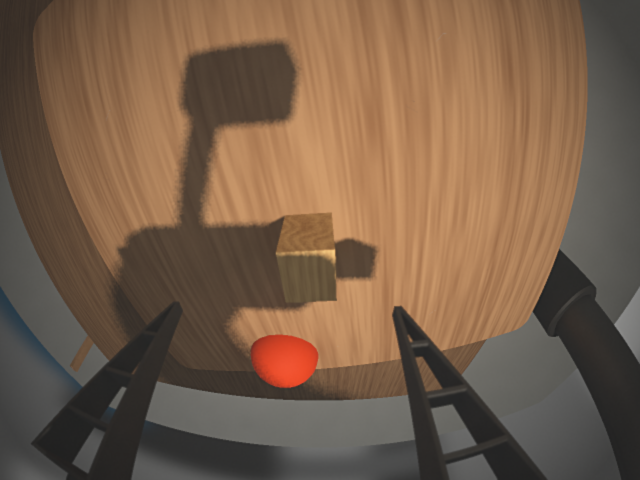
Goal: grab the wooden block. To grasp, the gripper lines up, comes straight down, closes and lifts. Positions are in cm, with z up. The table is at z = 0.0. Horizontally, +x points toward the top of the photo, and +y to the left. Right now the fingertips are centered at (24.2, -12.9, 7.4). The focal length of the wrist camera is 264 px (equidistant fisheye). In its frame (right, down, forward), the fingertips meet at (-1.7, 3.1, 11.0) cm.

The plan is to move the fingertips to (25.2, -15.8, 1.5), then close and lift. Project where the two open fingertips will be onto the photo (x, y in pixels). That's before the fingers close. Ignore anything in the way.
(258, 224) and (418, 224)

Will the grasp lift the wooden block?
No.

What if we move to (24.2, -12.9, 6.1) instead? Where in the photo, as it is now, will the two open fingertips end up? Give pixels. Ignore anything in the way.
(190, 287) and (386, 289)

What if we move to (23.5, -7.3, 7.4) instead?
(107, 304) and (265, 321)

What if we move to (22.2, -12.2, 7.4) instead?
(182, 330) and (371, 338)

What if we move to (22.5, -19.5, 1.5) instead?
(320, 262) and (457, 259)

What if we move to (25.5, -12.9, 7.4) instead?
(171, 285) and (397, 288)

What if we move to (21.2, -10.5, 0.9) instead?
(198, 269) and (330, 271)

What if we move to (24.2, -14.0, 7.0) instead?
(203, 301) and (412, 302)

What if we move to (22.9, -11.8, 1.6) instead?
(206, 256) and (353, 257)
